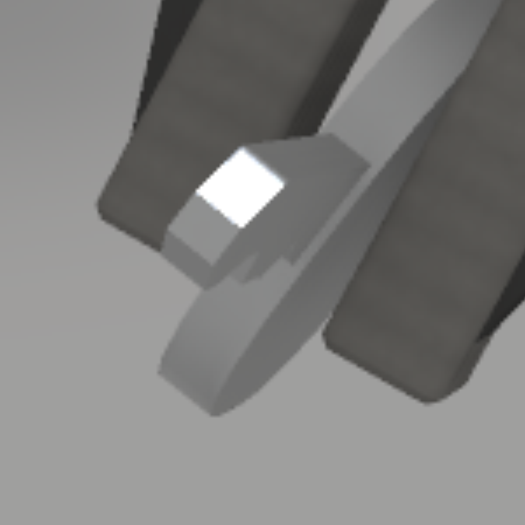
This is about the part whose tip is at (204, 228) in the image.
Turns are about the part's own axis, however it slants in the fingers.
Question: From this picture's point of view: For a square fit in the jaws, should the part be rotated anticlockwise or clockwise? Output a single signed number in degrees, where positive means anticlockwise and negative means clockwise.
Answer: 9
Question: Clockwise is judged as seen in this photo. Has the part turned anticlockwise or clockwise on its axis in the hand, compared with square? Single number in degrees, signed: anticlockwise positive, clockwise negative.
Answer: -9
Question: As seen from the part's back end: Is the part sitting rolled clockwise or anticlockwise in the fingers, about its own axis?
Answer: Anticlockwise
